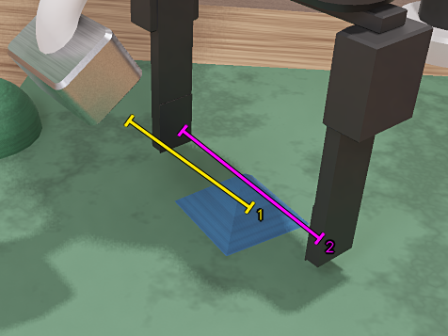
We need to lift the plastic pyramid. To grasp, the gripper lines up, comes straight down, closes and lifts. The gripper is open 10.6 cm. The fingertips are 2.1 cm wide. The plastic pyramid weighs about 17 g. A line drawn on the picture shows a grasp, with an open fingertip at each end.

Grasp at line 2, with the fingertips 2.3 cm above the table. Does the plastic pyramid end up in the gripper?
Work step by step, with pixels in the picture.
Open fingertips: [182, 130] and [319, 238]
Way in: clear.
Between the pads: nothing. They close 0.3 cm short of it.
Answer: No
